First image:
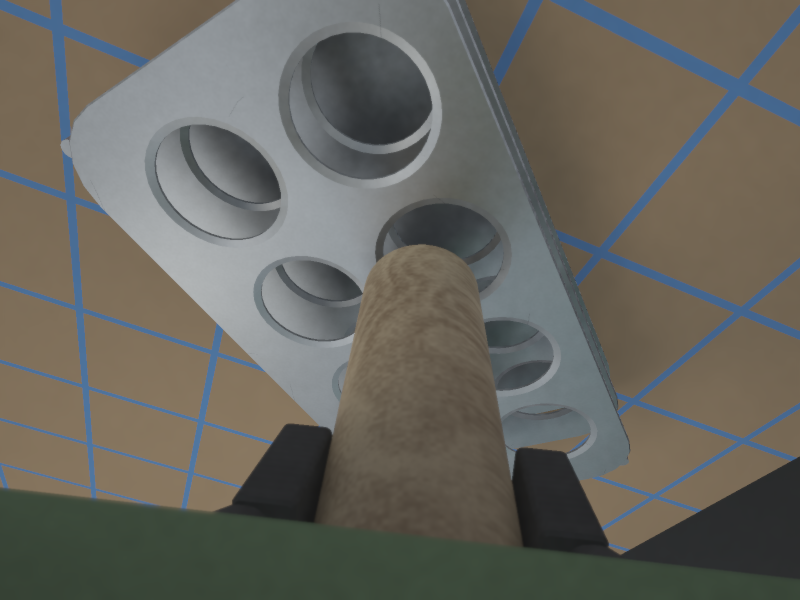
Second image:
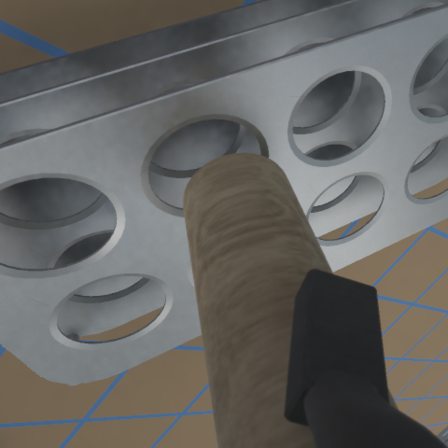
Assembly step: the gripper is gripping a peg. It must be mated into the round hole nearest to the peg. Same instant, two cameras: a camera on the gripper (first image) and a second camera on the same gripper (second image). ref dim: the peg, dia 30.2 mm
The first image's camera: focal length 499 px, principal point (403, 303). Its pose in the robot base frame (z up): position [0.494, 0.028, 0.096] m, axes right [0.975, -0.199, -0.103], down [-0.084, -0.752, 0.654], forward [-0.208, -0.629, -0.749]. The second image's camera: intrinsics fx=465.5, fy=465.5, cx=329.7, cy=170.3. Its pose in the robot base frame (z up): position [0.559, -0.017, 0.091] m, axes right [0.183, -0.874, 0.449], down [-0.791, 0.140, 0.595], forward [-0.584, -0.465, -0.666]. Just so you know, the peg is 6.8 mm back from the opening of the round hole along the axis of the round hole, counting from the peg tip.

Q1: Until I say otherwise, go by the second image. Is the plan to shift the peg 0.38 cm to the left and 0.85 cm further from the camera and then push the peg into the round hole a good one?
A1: Not yet. That move goes the wrong way. Swing the peg's rear end 6° to the right and 8° further from the camera, pivoting on its leading end. Move the peg 0.38 cm to the left and 0.85 cm nearer to the camera. Then guide it straight in.
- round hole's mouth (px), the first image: (442, 258)
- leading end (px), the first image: (420, 296)
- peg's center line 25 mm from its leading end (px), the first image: (419, 355)
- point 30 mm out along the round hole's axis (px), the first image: (436, 339)
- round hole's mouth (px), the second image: (208, 169)
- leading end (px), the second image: (238, 198)
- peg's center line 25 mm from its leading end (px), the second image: (256, 258)
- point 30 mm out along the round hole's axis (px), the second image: (243, 245)
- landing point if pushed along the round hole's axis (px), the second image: (230, 183)
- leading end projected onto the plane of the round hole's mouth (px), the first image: (422, 280)
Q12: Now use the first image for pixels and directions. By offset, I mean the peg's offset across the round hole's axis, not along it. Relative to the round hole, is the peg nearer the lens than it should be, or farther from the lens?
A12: Farther
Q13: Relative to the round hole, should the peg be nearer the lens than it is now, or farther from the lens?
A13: Nearer
